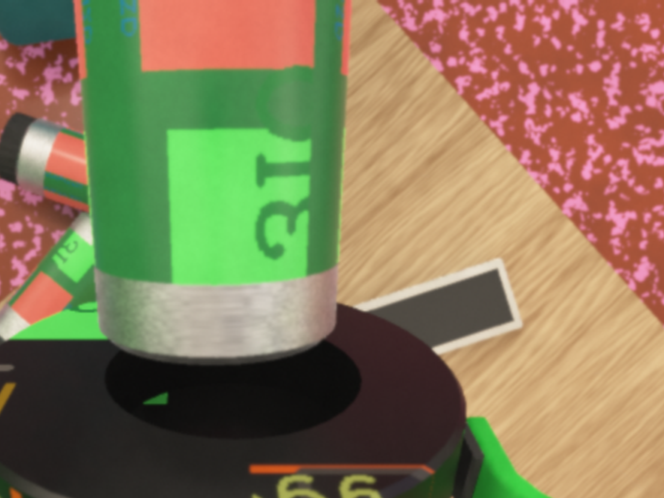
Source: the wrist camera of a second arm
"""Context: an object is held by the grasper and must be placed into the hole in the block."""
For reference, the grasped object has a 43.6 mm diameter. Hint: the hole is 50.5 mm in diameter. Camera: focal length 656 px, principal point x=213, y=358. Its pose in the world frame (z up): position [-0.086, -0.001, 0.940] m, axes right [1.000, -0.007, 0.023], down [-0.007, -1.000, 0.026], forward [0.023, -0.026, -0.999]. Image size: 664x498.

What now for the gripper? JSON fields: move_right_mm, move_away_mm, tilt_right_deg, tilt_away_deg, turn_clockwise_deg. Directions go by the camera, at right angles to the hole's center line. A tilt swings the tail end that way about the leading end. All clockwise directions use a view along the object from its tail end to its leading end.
{"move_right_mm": 3.1, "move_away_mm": 3.3, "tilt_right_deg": 1, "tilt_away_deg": -7, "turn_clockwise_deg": 0}
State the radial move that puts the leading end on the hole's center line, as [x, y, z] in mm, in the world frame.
[3.2, 1.3, -2.8]
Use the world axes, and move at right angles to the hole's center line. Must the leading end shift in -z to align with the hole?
Yes
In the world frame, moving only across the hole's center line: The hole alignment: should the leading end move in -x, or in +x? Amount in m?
+x, 0.0032 m
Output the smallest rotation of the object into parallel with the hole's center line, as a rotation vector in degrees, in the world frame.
[7, 0, -1]
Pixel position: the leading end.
x=216, y=329
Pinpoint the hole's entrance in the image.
x=232, y=369
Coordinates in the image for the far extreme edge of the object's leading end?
x=218, y=303
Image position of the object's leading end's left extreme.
x=112, y=330
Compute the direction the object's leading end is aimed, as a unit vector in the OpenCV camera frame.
[0.01, 0.94, 0.33]
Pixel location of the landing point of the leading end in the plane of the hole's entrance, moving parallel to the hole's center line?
x=216, y=377
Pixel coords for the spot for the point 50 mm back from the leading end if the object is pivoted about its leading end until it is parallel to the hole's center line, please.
x=217, y=31
